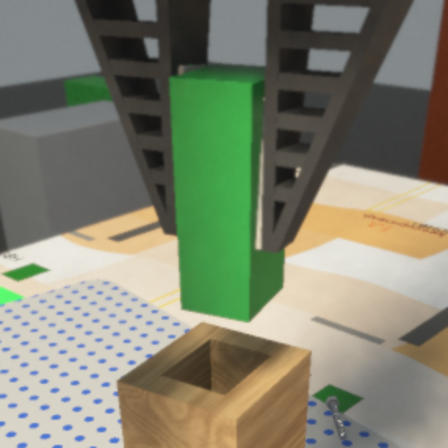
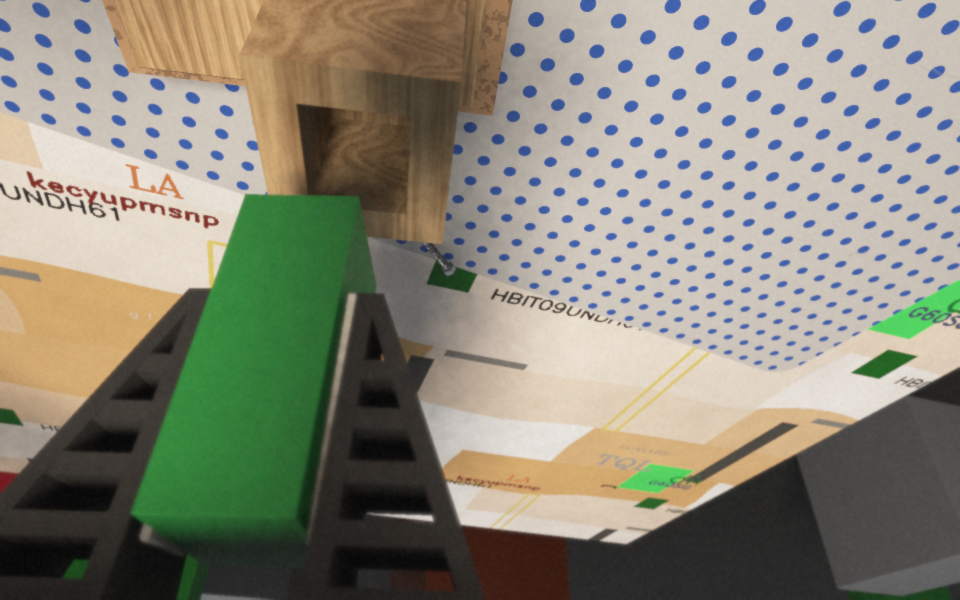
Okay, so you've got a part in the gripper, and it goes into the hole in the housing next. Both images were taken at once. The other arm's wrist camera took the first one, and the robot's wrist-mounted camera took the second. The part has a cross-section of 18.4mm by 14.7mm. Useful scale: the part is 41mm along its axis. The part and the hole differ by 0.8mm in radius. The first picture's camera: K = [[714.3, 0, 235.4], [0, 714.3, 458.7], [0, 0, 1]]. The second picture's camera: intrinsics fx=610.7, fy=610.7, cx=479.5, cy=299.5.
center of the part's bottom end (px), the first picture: [233, 298]
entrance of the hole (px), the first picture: [217, 365]
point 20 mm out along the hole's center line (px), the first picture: [215, 277]
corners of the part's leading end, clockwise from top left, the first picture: [180, 310], [220, 277], [283, 288], [248, 323]
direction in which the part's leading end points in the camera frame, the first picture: [0.00, 0.81, 0.59]
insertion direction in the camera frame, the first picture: [0.00, 0.81, 0.59]
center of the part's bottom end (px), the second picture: [316, 242]
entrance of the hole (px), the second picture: [356, 164]
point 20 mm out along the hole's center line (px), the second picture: [335, 262]
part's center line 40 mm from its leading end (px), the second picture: [246, 533]
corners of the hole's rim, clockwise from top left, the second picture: [296, 103], [410, 116], [406, 214], [309, 204]
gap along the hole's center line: 15.7 mm
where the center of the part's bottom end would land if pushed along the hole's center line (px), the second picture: [334, 168]
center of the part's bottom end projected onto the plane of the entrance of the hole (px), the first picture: [234, 366]

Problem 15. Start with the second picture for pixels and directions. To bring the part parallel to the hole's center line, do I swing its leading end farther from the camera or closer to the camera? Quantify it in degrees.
0°

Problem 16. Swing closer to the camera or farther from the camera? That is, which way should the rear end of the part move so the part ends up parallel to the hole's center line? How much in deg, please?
0°

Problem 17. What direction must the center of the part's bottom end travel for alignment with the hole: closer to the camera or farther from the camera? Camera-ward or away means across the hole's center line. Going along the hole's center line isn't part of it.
closer

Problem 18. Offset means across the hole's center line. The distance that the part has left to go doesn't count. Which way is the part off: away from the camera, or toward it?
away

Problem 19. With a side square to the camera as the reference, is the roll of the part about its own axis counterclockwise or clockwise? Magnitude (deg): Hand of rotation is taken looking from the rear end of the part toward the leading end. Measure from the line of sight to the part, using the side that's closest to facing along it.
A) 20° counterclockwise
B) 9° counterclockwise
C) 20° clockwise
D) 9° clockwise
A

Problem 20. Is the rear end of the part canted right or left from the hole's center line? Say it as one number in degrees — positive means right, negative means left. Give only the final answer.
0

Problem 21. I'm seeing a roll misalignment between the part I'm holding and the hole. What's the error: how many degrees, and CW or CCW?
7° CCW

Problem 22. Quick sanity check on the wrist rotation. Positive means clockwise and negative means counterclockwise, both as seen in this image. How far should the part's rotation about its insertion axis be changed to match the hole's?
7°
